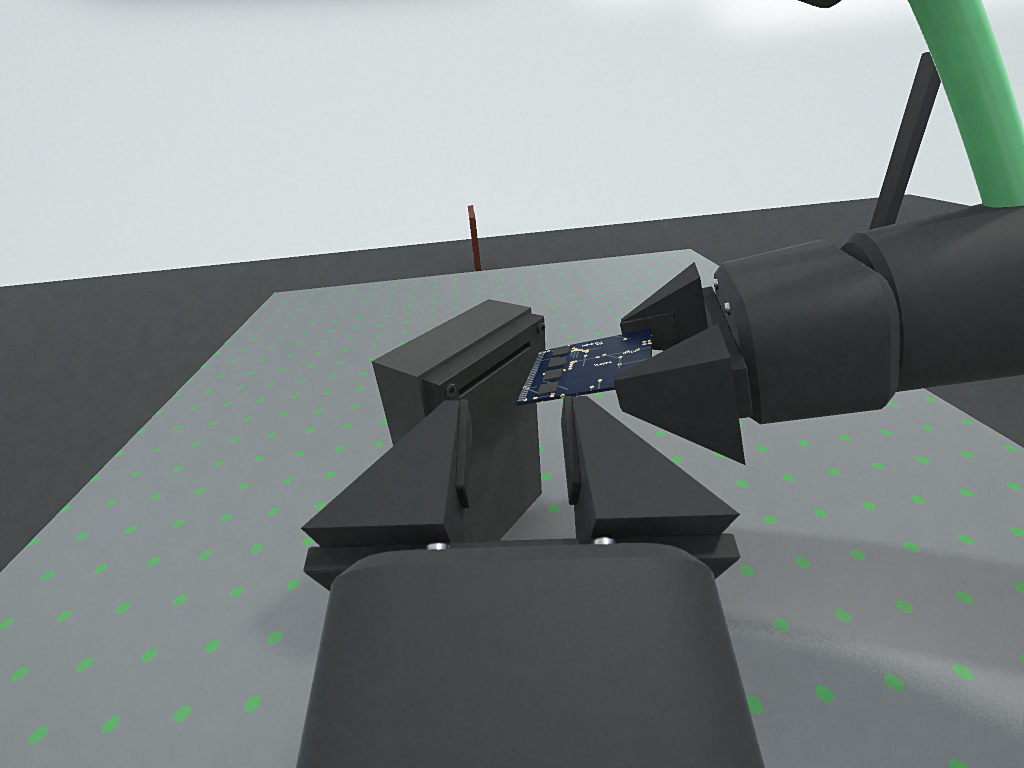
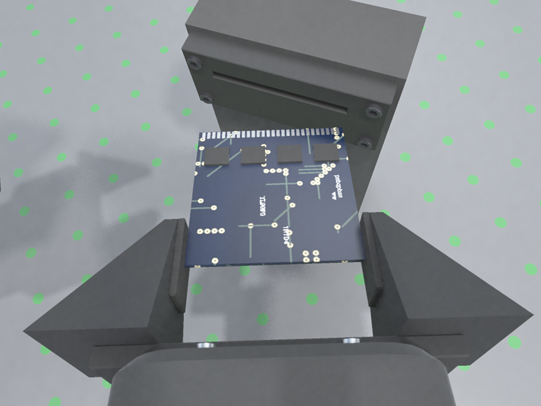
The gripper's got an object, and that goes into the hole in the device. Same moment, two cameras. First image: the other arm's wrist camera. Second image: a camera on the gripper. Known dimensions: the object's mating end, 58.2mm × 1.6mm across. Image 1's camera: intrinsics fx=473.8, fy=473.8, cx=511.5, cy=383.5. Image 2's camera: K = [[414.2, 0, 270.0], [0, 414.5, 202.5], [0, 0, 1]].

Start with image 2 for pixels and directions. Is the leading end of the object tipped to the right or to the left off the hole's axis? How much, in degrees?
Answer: Left, 17°
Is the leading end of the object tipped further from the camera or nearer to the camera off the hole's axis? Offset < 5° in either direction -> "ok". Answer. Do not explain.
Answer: Further
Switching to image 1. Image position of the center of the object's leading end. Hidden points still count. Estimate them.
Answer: (529, 375)
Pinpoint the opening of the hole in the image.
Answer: (497, 367)
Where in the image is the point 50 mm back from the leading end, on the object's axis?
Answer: (627, 357)
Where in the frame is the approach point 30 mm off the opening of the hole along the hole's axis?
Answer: (546, 381)
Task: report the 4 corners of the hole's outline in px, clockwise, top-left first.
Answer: (459, 390), (529, 341), (530, 347), (460, 396)
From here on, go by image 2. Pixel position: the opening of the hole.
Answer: (277, 91)
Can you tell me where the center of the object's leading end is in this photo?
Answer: (270, 131)
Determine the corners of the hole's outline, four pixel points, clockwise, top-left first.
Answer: (211, 71), (347, 108), (346, 113), (213, 76)
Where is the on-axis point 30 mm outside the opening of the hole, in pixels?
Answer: (250, 151)
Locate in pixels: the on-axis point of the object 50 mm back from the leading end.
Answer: (274, 234)
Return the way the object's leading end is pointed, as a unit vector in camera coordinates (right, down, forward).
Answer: [-0.02, -0.80, 0.60]
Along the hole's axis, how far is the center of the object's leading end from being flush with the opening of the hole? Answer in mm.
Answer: 17.4 mm
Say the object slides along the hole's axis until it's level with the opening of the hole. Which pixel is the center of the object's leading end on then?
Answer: (285, 97)
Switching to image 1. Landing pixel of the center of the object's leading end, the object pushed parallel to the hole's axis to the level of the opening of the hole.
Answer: (502, 367)
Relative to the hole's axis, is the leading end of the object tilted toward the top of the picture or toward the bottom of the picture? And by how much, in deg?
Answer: Down, 25°
